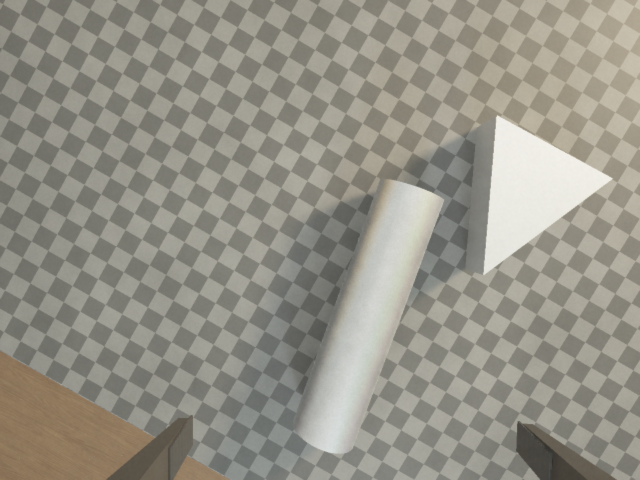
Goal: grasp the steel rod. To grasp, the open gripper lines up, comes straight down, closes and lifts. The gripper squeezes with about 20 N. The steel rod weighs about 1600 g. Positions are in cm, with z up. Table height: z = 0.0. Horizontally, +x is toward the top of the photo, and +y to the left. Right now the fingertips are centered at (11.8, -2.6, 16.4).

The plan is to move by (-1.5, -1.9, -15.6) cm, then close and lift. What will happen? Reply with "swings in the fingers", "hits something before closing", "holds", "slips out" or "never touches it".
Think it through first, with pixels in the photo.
Open fingertips: (295, 331) and (431, 333)
Their height above the table: 0.8 cm
Way in: clear.
The fingers overlap it by 3.3 cm from their tips.
Width at the pads: 4.5 cm
Once gripped, the pads press on it about 15° from head-on.
Weight: about 1600 g
Center of mass: (366, 313), 1.6 cm horizontally from the middle of where it's gripped
That's more twist than the pads can resist.
Answer: swings in the fingers

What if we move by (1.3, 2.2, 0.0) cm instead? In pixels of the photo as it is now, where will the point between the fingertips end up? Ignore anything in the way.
(275, 387)

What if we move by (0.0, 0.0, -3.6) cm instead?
(346, 381)

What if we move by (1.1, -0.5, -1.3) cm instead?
(368, 375)
